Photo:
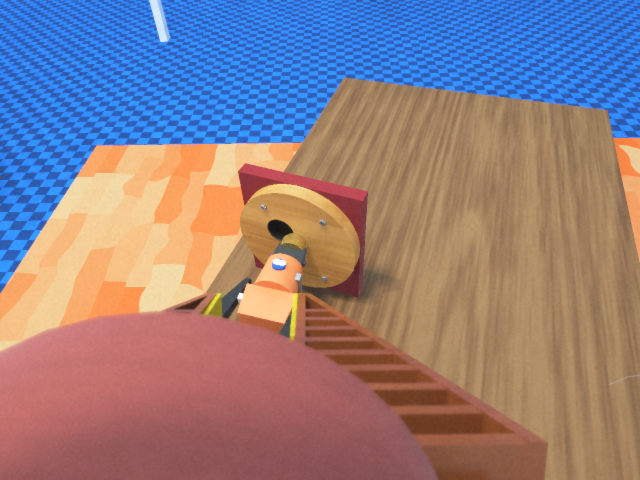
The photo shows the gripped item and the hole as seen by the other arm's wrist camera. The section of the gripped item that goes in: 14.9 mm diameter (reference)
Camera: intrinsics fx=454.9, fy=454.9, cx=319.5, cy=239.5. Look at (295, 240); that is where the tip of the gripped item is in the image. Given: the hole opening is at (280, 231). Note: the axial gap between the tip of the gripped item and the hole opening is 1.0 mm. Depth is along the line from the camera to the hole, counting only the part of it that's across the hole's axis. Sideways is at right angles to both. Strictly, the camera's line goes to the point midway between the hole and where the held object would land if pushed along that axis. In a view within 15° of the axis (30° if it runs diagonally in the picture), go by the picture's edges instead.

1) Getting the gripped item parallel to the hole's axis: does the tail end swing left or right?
Left
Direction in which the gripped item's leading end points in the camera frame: [0.26, -0.69, 0.67]
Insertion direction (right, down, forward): [0.38, -0.66, 0.65]
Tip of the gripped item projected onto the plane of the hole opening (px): (296, 239)
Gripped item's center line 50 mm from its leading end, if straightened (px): (256, 304)
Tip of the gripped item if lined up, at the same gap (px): (279, 232)
